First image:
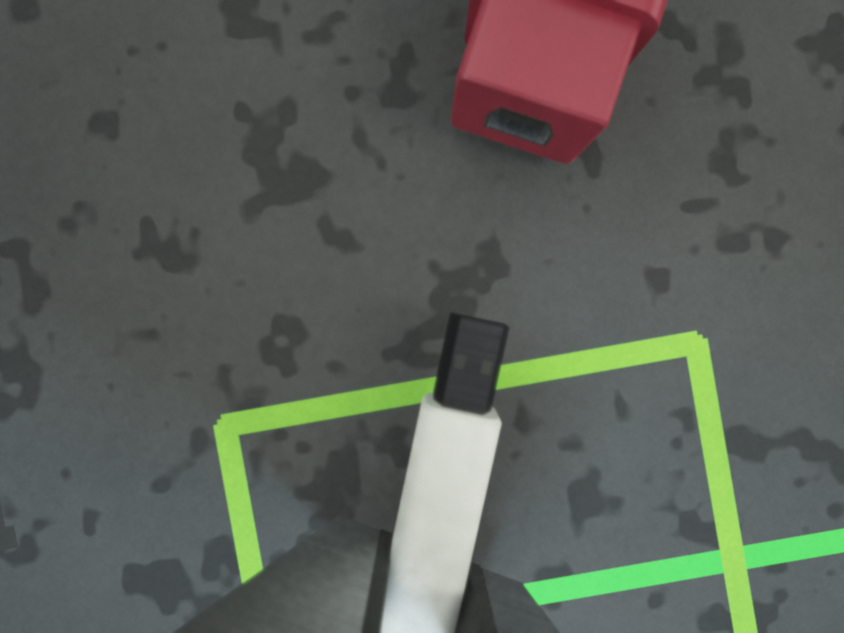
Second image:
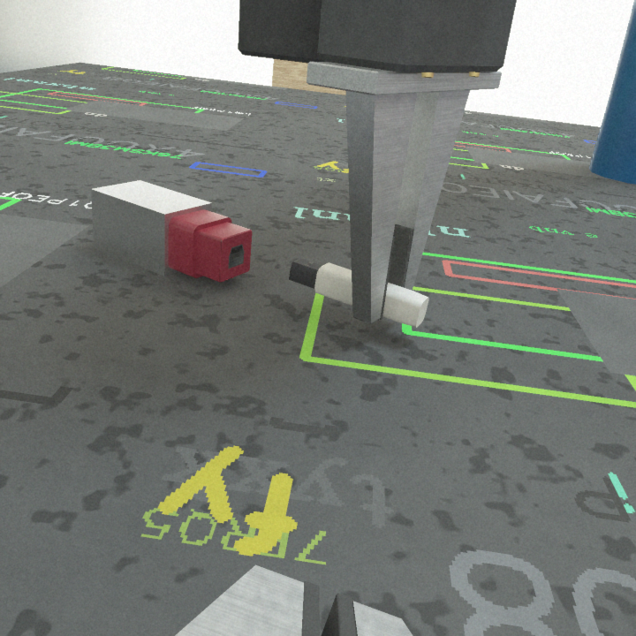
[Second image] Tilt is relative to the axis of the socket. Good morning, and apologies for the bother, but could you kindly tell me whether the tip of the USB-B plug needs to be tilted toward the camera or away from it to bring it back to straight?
Away
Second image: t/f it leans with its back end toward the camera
false
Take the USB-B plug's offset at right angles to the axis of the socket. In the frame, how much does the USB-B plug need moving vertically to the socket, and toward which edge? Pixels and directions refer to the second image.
3.2 mm, toward the bottom edge
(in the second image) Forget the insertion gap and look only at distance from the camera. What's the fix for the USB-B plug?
Move it toward the camera.
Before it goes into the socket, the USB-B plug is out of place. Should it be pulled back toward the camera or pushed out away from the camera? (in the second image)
Pulled back
